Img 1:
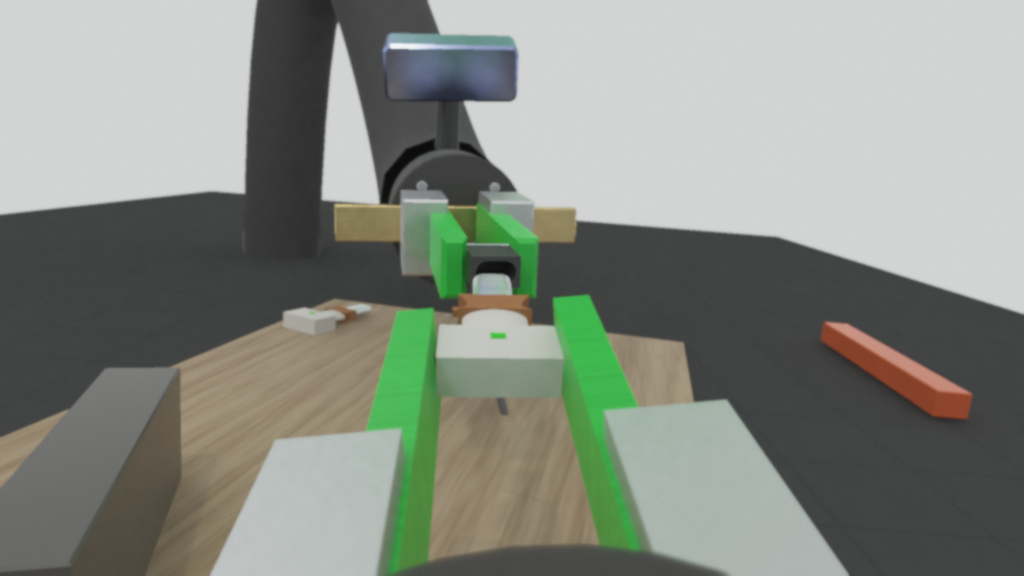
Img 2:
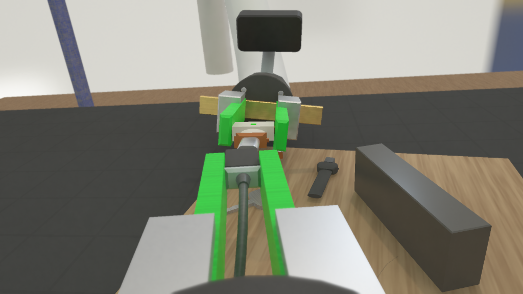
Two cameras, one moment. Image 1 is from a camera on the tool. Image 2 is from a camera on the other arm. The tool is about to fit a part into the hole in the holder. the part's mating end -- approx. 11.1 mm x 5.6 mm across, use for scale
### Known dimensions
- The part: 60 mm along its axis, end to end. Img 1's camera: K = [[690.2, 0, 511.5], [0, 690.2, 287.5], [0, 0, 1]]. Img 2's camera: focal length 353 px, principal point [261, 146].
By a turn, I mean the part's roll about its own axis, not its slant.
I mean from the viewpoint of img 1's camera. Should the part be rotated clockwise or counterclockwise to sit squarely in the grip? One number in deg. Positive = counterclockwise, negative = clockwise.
6
